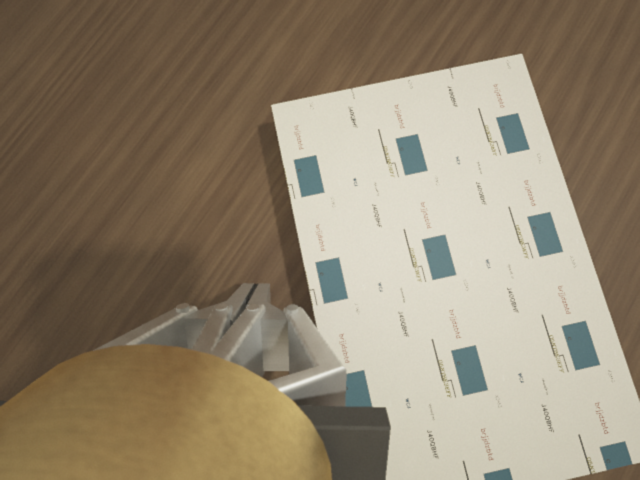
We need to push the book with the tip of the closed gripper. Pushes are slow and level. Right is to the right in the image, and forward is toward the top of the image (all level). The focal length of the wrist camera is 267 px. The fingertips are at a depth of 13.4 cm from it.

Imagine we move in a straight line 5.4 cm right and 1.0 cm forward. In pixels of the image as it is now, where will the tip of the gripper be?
[365, 285]

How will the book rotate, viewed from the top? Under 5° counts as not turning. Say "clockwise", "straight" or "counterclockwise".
straight
